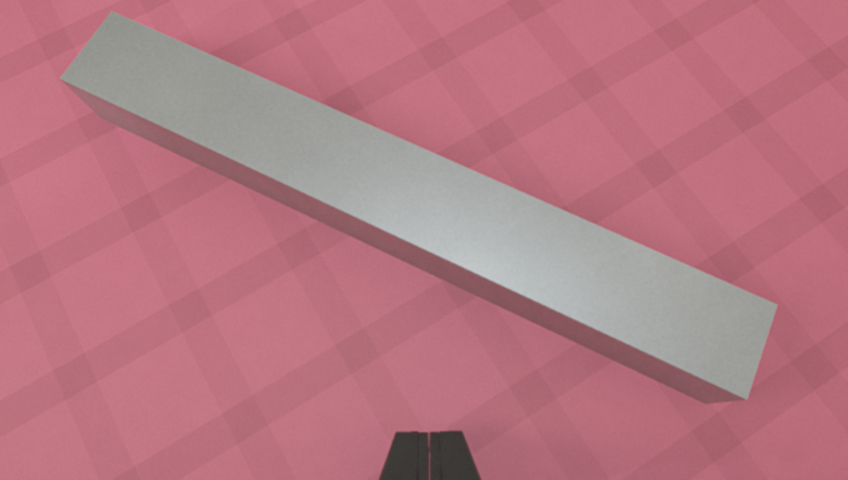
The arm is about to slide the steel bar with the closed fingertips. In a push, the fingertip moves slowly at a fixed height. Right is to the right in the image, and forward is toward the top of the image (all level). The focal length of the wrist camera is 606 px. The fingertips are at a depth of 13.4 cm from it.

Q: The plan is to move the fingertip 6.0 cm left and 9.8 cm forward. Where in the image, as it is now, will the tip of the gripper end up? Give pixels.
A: (206, 88)

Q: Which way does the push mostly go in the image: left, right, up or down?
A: up

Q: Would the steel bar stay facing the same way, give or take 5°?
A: No
